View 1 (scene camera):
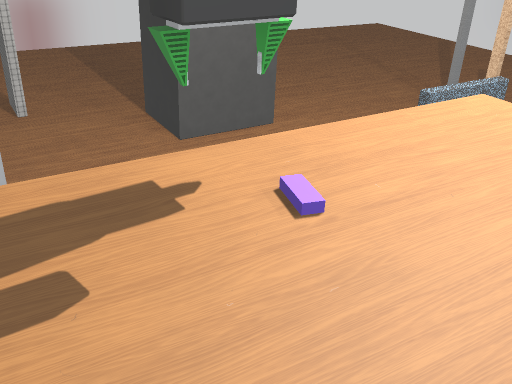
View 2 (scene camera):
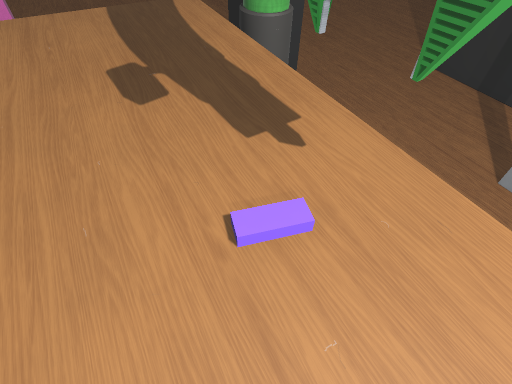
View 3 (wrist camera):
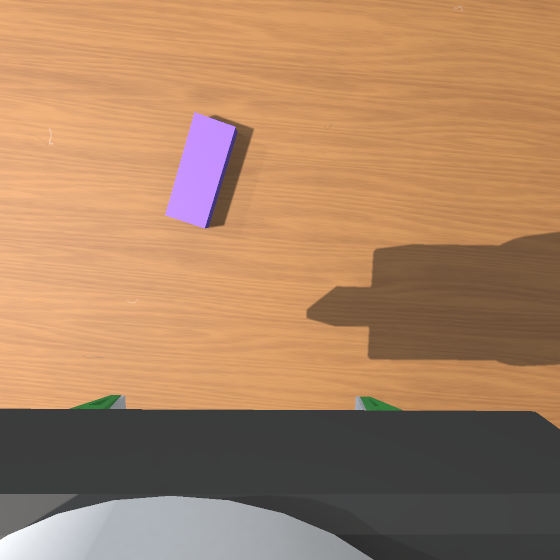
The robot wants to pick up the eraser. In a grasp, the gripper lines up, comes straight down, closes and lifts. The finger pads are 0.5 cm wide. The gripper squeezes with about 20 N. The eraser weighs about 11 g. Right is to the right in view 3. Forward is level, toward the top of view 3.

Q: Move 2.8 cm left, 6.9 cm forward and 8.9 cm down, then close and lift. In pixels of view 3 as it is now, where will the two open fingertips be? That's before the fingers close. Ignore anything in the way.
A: (130, 206) and (273, 208)

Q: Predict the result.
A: It's held firmly, and lifts cleanly.

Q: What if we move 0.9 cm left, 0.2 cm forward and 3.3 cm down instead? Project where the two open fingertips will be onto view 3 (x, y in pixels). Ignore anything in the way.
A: (134, 361) and (317, 362)

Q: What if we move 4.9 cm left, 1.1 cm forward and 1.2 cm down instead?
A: (0, 360) and (215, 361)

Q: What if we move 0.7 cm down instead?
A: (133, 392) and (350, 393)

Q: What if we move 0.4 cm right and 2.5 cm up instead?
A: (106, 445) and (390, 446)
